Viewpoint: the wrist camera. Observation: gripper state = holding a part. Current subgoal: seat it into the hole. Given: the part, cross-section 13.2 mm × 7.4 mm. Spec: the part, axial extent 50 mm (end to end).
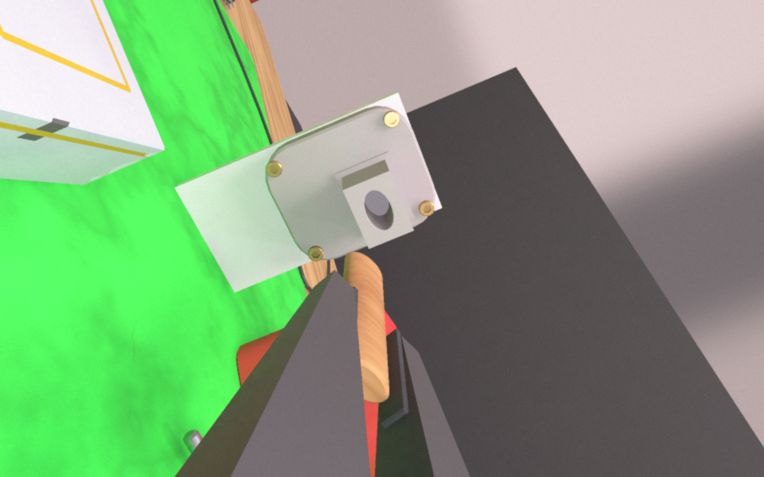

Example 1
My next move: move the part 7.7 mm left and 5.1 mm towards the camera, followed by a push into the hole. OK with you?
No. That move goes the wrong way. Tilt the part's back end 3° right, pivoting on its tip. Turn it 19° clockwise, as seen from its back end. Move the part 7.7 mm right and 5.1 mm towards the camera. Then push it straight in.
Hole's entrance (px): (378, 210)
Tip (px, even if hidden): (363, 268)
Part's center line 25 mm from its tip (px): (363, 315)
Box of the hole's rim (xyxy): [364, 190, 393, 230]
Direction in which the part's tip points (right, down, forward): [-0.03, -0.39, 0.92]
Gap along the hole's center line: 32.3 mm
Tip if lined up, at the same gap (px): (388, 247)
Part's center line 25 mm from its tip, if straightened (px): (369, 312)
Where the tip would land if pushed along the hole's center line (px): (358, 229)
